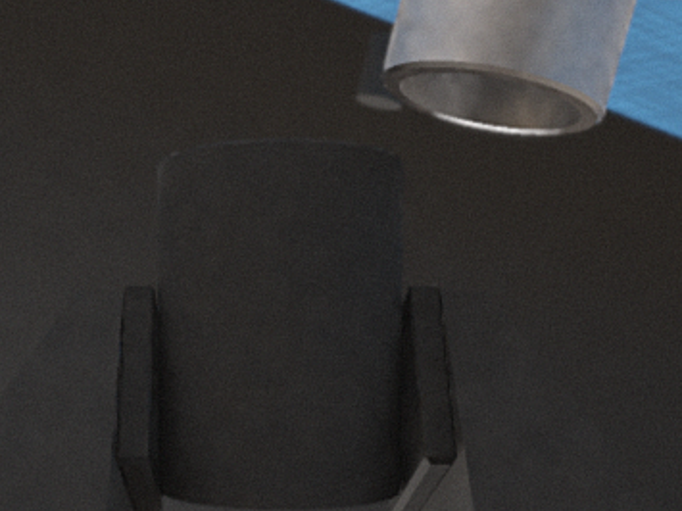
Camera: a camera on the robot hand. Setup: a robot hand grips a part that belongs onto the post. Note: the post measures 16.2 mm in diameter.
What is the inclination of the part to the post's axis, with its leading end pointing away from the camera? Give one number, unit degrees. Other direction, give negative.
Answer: 2
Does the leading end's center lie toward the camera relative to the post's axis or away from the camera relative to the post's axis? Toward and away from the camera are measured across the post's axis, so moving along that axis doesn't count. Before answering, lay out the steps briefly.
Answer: Leading end at (279, 166), post at (487, 103)
Gap along the axis ≈ 6.8 mm
Pushed straight on, it lands at (299, 82)
Its miss has a component of 19.4 px away from the camera
Scale that way ≈ 3.29 px/mm
Offset = 19.4 / 3.29 = 5.9 mm
Answer: Away
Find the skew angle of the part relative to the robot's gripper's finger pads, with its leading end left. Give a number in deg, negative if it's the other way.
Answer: 0
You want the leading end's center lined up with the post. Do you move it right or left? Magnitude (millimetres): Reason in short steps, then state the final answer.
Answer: Leading end at (279, 166), post at (487, 103)
Gap along the axis ≈ 6.8 mm
Pushed straight on, it lands at (299, 82)
Its miss has a component of 187.5 px left
Scale that way ≈ 12.86 px/mm
Offset = 187.5 / 12.86 = 14.6 mm
Answer: Right, 14.6 mm
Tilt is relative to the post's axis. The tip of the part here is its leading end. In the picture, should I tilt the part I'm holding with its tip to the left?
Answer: No
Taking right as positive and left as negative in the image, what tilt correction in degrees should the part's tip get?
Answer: 14°
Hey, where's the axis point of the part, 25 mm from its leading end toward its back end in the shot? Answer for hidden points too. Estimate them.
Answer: (278, 464)
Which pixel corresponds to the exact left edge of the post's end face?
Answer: (380, 80)
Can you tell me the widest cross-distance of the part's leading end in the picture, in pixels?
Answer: 247 px
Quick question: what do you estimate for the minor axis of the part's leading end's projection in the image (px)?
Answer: 51 px
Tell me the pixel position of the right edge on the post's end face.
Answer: (597, 126)
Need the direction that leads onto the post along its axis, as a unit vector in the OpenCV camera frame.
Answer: [0.23, -0.96, -0.14]
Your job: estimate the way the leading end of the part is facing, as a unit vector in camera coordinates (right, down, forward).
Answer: [0.00, -1.00, -0.07]
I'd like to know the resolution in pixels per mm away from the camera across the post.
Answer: 4.0
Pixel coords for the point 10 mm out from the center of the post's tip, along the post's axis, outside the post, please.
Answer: (452, 237)
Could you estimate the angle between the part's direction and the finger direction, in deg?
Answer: 27°
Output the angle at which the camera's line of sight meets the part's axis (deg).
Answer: 78°
